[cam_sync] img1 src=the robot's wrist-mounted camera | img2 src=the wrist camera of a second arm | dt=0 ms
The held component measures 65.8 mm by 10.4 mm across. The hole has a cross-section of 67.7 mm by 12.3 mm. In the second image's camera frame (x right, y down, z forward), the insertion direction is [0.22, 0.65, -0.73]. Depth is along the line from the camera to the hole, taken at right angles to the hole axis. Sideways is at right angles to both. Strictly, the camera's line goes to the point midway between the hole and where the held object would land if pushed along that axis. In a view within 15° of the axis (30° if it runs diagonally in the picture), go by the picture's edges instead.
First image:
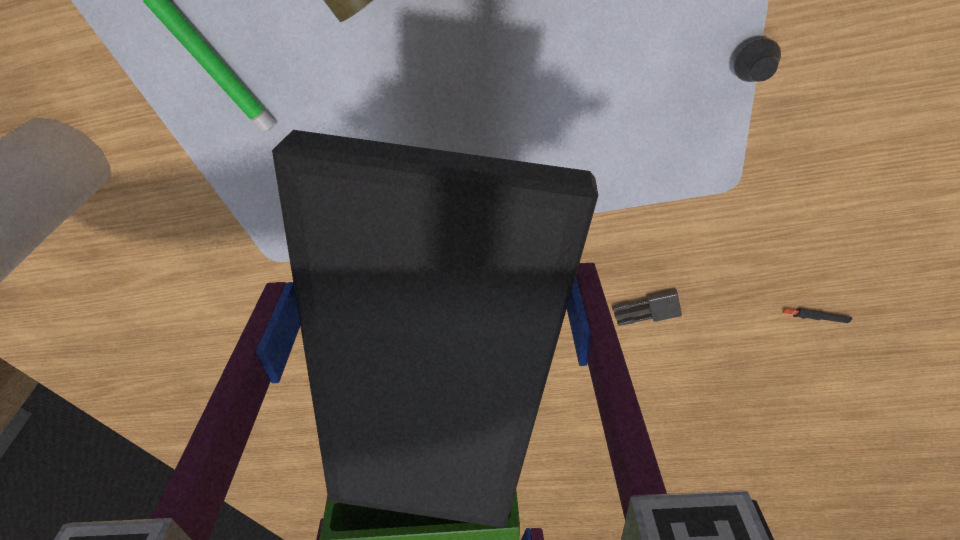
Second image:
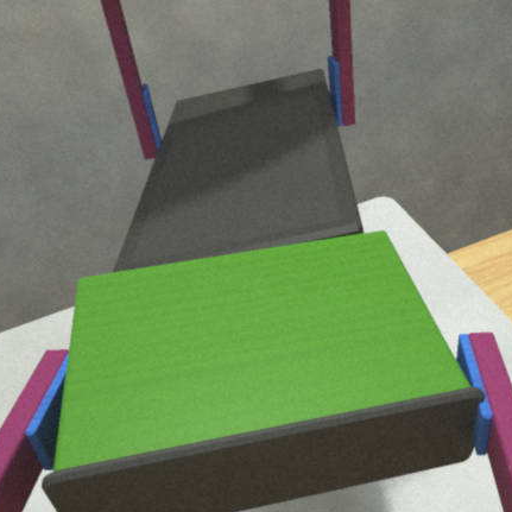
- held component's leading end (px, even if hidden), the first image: [418, 502]
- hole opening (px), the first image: [420, 508]
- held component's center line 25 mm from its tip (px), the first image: [420, 465]
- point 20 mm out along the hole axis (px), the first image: [413, 485]
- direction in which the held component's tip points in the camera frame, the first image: [-0.10, 0.78, 0.61]
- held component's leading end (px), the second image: [239, 268]
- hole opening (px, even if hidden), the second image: [242, 282]
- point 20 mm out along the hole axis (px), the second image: [233, 238]
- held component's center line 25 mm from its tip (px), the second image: [242, 221]
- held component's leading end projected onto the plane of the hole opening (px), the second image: [242, 282]
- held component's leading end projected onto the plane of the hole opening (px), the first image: [420, 509]
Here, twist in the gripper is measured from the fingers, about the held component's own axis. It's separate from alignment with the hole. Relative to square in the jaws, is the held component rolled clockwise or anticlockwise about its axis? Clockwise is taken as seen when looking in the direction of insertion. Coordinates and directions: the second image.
clockwise
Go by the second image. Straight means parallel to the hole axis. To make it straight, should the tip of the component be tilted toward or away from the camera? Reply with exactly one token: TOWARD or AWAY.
AWAY
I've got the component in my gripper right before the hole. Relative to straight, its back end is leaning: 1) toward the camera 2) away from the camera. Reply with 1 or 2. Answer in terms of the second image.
2
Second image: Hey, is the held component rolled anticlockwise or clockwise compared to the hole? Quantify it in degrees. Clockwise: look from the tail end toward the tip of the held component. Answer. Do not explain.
9° clockwise
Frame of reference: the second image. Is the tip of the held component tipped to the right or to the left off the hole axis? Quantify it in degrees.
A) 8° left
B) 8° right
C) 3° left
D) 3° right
A
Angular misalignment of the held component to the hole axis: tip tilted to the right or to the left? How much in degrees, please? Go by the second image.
8° left
